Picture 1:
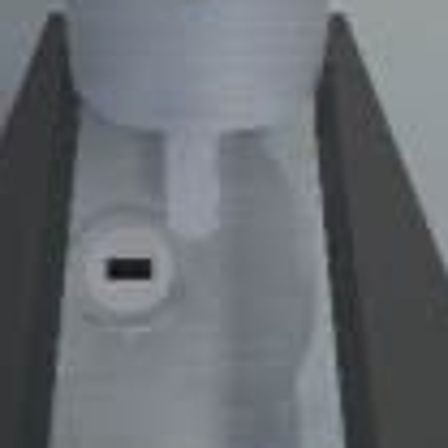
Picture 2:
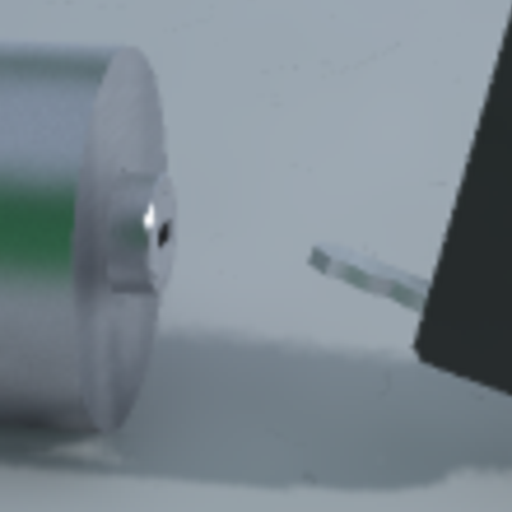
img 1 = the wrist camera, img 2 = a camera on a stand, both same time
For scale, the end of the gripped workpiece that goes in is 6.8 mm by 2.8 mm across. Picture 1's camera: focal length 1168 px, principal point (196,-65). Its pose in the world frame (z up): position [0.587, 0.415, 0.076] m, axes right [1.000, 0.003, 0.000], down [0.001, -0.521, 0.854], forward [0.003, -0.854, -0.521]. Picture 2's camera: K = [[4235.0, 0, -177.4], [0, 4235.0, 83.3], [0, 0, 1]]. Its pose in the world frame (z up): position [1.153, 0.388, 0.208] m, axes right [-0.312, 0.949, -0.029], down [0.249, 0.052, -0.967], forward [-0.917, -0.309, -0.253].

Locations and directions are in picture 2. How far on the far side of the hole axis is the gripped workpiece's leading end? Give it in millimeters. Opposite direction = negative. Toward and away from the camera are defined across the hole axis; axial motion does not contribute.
-9.5
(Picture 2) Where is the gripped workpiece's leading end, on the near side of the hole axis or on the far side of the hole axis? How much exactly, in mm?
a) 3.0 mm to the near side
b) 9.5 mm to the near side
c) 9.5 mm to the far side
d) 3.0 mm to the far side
b
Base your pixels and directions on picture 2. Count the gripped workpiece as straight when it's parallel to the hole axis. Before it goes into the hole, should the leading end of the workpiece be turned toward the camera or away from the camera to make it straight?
away
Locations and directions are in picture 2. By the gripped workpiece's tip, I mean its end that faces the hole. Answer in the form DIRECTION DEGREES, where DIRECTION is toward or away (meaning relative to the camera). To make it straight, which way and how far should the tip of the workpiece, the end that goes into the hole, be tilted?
away 6
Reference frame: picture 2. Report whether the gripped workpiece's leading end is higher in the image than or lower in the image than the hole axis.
Lower
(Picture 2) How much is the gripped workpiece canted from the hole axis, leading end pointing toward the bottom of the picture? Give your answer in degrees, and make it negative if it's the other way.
-19
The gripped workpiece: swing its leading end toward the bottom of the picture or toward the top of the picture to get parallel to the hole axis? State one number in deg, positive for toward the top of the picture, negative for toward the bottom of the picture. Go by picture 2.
-19
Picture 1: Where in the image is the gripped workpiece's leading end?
(194,230)
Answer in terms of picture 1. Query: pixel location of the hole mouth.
(129,268)
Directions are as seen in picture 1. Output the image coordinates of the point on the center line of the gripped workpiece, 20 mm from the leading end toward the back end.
(195,123)
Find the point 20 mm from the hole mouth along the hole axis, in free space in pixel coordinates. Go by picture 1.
(122,226)
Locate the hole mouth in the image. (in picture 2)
(163,234)
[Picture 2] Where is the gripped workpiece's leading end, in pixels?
(312,252)
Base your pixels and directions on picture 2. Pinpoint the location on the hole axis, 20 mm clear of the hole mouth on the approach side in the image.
(298,243)
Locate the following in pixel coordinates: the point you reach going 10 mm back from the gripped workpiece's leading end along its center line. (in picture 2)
(378,279)
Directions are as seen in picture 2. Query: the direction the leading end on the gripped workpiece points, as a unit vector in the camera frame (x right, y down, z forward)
[-0.90, -0.37, 0.21]
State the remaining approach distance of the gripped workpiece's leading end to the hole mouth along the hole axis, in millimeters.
24.0 mm
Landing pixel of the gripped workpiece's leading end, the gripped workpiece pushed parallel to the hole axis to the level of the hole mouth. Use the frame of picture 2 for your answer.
(147,241)
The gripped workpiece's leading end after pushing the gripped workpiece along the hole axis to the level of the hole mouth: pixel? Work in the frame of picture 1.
(194,281)
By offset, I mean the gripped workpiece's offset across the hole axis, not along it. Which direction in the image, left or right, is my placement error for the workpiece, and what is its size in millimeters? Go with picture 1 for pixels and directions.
Right, 9.1 mm
